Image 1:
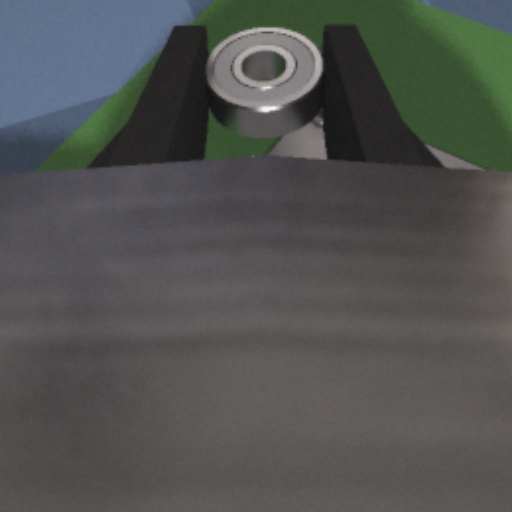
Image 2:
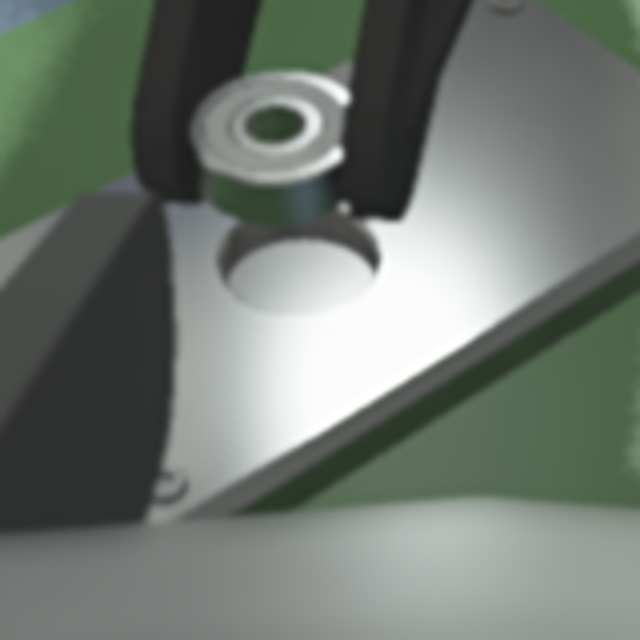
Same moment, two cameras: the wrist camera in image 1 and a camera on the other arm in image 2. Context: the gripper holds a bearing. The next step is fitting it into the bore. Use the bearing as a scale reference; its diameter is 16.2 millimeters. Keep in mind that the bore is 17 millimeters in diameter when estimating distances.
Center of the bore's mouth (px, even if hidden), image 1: [307, 292]
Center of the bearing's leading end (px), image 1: [266, 94]
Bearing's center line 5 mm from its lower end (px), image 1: [264, 67]
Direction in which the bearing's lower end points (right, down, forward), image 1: [0.07, 0.72, 0.69]
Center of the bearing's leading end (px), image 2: [280, 168]
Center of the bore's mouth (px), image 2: [300, 257]
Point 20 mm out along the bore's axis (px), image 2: [295, 115]
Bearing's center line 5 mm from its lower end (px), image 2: [276, 127]
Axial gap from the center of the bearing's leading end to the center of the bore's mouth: 27 mm
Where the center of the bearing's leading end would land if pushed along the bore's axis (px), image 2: [288, 363]
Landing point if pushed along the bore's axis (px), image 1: [284, 210]
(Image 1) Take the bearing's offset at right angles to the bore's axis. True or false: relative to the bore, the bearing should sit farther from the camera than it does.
False
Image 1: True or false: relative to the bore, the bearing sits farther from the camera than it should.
True
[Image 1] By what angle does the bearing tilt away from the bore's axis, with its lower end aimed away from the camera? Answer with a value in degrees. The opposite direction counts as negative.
0
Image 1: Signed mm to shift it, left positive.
-2 mm
